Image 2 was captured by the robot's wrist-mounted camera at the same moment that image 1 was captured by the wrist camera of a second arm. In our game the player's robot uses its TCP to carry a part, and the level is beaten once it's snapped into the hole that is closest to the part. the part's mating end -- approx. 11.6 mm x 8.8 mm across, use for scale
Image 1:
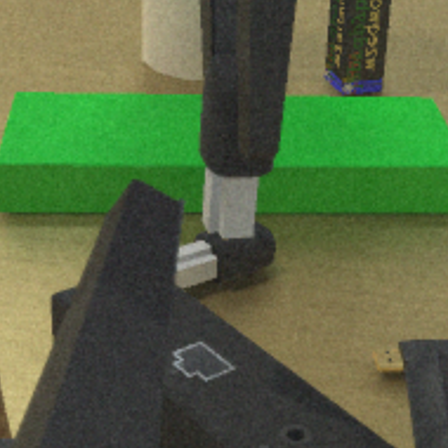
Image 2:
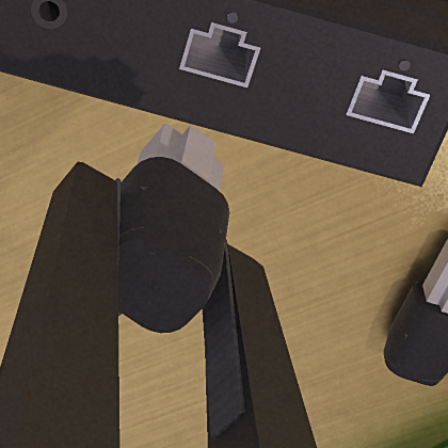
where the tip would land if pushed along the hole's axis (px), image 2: (195, 70)
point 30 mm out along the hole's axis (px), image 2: (212, 128)
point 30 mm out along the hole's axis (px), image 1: (205, 245)
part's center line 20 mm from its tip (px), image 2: (166, 223)

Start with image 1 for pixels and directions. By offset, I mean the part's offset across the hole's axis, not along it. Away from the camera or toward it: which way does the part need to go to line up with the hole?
away

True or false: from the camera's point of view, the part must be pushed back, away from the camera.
True
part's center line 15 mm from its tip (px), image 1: (235, 161)
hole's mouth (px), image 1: (203, 360)

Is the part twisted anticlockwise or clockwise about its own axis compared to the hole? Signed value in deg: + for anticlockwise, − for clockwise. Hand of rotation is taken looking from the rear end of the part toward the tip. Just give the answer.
-21

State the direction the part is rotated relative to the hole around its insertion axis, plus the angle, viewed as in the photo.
clockwise, 21°
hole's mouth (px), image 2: (219, 58)

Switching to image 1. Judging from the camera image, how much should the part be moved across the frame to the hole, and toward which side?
5.1 mm toward the left

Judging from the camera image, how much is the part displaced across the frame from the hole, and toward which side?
5.1 mm toward the right

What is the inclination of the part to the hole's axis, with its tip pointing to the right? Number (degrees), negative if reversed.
-3
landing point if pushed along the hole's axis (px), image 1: (225, 362)
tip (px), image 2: (182, 157)

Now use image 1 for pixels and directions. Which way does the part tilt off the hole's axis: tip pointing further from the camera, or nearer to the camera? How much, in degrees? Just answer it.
1° further
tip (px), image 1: (230, 225)
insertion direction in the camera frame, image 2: [0.10, -0.49, 0.87]
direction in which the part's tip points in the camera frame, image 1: [-0.10, 0.86, 0.50]

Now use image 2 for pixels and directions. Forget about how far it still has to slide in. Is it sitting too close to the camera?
No
